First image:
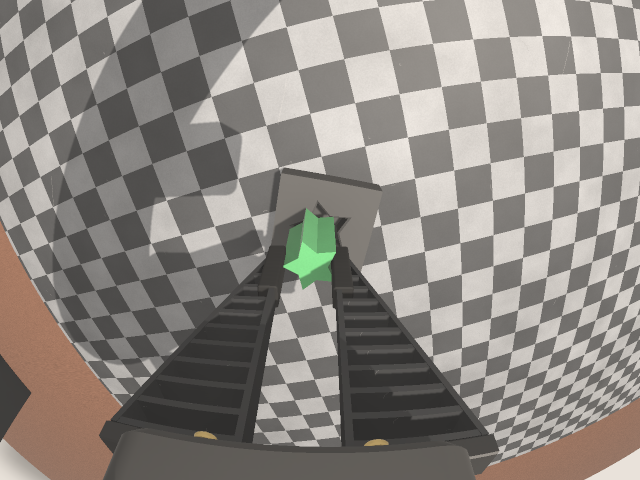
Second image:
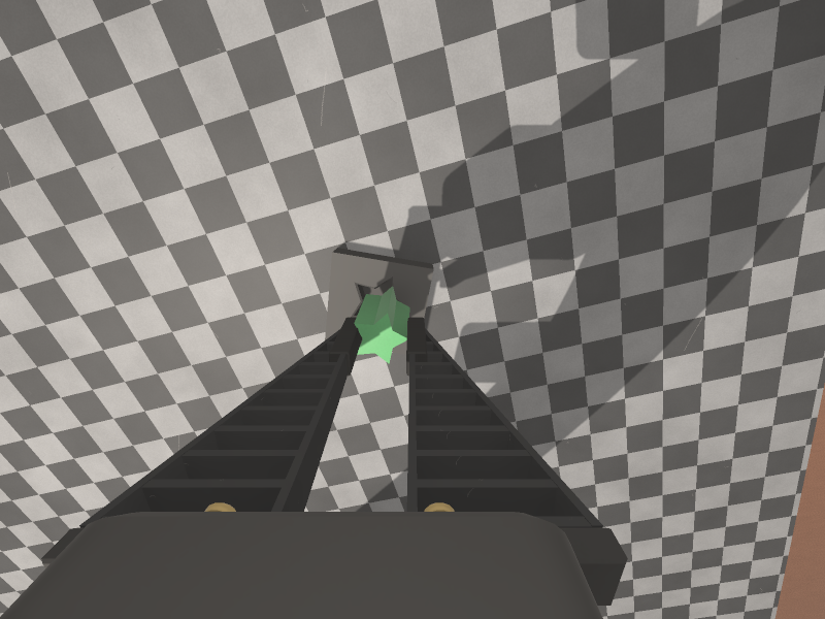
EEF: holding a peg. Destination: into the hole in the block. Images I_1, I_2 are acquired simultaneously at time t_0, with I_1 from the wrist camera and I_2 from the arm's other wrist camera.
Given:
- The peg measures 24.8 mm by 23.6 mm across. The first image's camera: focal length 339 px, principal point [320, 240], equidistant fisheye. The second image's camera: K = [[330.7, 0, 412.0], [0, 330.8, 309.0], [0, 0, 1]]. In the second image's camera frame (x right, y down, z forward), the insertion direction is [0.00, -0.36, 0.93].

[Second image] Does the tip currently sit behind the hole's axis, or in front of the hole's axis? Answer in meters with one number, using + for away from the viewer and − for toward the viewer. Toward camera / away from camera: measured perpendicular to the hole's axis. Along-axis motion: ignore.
0.0000
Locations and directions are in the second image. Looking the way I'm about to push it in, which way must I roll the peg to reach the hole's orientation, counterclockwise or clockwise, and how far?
Clockwise, 10°.
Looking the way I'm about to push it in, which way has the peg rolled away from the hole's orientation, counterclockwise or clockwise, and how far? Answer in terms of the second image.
Counterclockwise, 10°.
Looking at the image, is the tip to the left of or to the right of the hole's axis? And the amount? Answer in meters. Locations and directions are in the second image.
right, 0.0045 m
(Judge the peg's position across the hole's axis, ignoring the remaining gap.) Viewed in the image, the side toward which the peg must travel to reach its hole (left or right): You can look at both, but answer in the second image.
Left
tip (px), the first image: [313, 229]
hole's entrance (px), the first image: [321, 230]
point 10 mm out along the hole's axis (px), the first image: [321, 238]
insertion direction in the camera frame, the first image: [0.00, -0.44, 0.90]
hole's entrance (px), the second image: [378, 304]
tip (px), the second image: [386, 307]
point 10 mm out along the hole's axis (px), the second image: [376, 311]
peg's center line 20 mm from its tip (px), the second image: [383, 321]
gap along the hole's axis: 0.0012 m
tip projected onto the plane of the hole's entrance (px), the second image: [386, 306]
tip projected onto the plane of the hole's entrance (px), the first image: [313, 228]
